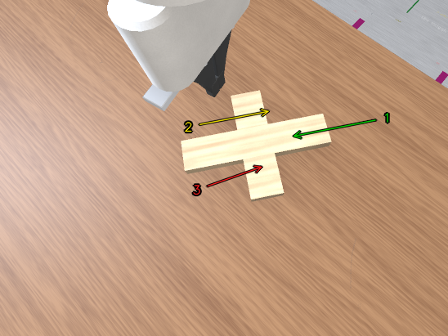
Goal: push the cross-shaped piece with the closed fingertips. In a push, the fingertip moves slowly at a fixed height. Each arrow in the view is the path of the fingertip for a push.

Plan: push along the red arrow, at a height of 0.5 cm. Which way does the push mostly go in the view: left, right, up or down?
right

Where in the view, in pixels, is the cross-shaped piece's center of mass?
(255, 143)

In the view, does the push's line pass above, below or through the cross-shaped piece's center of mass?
Below it

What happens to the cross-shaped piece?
It slides, and turns counterclockwise by about 20° (seen from above).
